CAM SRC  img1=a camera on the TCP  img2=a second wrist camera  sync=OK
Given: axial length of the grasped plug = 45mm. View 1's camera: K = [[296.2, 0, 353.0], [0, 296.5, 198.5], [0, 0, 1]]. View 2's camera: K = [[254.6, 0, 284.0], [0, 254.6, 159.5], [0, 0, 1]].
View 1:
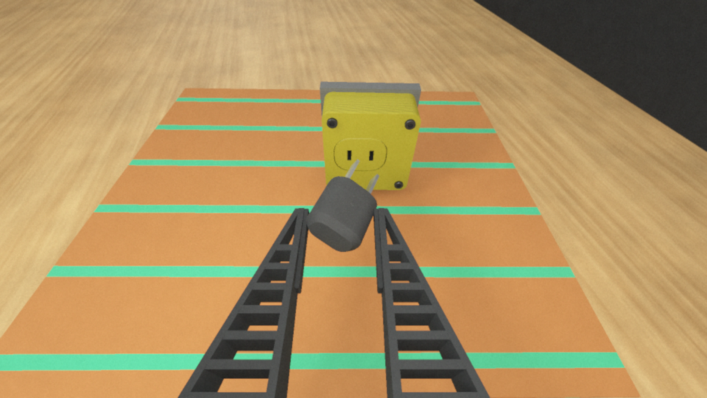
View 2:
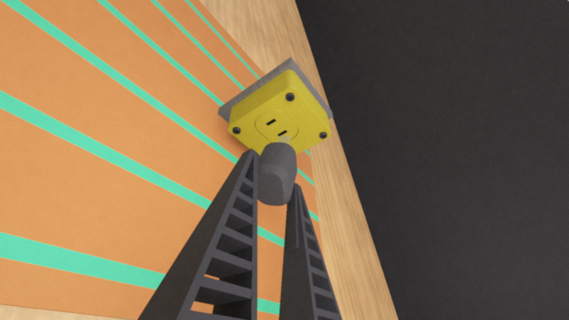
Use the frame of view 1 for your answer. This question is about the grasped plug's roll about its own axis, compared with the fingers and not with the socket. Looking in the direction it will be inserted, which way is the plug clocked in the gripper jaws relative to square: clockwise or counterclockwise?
Clockwise
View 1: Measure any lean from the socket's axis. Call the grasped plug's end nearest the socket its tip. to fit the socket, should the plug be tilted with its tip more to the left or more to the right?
left
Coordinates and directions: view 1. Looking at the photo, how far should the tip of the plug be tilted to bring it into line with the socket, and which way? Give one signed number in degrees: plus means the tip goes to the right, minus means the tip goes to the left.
-21°
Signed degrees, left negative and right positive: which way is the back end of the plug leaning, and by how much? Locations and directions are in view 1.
-21°
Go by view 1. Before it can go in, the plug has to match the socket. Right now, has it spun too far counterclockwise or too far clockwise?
clockwise
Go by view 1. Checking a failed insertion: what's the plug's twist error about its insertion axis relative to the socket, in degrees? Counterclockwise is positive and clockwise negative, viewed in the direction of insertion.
-30°
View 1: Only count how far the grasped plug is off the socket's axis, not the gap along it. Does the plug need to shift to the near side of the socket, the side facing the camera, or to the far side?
far
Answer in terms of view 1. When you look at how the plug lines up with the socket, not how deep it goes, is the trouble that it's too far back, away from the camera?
No
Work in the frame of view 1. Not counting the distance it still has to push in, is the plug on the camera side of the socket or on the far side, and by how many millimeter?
On the camera side, 5.6 mm.
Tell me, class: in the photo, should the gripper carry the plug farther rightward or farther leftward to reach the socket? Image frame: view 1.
It should carry it farther leftward.
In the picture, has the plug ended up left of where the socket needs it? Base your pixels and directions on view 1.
No
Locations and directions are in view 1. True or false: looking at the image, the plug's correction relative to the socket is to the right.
False
